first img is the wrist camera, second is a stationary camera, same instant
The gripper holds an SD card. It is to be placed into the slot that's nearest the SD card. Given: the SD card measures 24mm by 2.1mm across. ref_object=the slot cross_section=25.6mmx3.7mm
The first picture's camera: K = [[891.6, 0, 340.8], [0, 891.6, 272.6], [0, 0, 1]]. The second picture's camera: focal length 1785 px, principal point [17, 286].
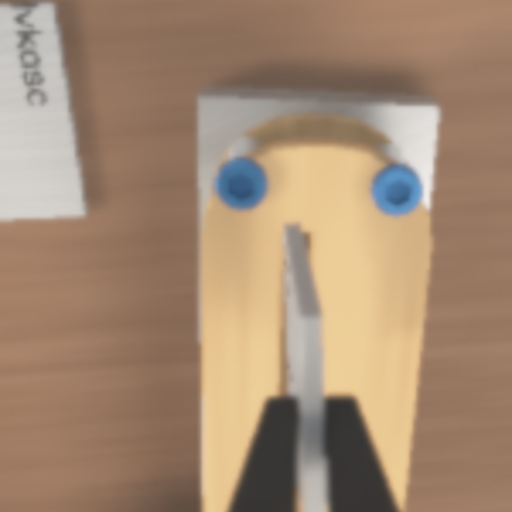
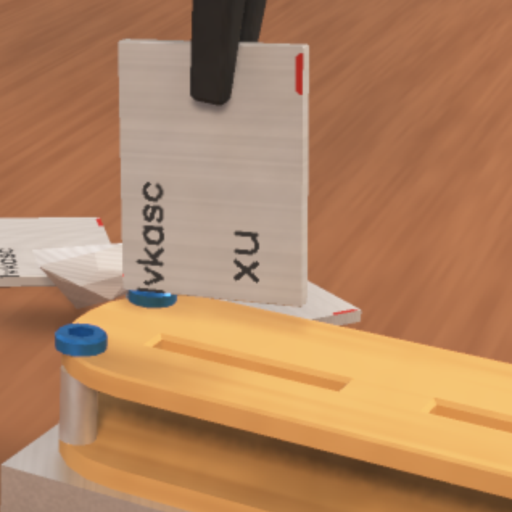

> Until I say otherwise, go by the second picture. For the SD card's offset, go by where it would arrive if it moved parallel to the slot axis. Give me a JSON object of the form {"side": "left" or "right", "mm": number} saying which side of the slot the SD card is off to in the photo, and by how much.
{"side": "left", "mm": 4.7}
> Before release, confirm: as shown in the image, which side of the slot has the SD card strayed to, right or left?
Left
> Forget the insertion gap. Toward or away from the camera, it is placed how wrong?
Too far away from the camera
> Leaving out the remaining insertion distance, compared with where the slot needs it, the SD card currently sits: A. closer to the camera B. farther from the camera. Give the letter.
B
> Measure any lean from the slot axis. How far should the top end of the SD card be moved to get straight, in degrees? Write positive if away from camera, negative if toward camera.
-5°
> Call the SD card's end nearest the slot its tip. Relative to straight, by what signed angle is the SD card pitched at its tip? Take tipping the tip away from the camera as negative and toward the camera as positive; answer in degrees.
+5°
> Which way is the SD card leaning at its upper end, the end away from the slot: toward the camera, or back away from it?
Back away from it
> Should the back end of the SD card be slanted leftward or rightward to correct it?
It should be slanted rightward.
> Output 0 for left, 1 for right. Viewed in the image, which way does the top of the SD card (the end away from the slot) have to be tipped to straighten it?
1
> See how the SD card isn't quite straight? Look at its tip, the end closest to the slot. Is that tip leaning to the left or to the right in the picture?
Right
